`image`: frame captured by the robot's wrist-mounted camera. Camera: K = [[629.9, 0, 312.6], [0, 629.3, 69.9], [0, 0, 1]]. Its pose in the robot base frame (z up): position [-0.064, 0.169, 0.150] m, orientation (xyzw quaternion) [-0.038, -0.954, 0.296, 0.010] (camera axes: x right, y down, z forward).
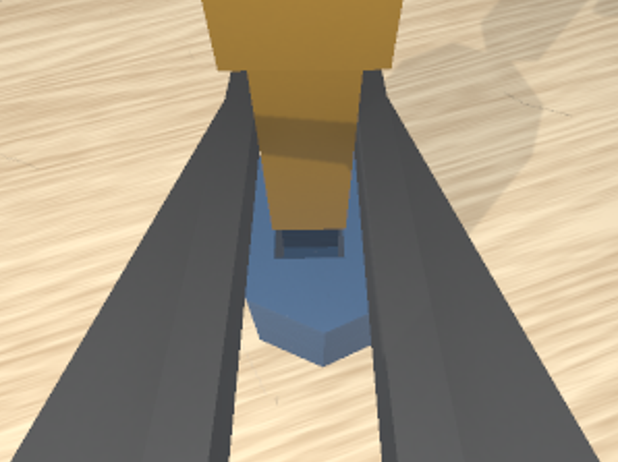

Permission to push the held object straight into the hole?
Yes. It's lined up and straight, so push it straight in.
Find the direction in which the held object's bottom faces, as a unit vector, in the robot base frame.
[0.00, 0.00, -1.00]
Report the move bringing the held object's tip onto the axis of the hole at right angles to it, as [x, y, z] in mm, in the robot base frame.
[0.0, -0.2, 0.0]
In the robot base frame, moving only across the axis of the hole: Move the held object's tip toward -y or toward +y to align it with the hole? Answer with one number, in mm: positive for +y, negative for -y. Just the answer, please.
0
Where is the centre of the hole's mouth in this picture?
(309, 223)
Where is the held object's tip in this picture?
(308, 195)
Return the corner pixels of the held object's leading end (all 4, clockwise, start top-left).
(274, 163), (343, 162), (345, 229), (272, 229)
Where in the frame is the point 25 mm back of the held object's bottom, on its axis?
(307, 137)
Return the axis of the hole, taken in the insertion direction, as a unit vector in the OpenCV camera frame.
[0.00, 0.57, 0.82]
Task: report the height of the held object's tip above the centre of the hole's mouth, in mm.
17
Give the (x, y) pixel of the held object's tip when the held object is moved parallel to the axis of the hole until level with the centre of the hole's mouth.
(309, 224)
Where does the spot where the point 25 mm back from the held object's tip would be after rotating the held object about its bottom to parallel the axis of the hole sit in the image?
(307, 137)
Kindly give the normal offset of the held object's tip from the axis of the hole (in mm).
0
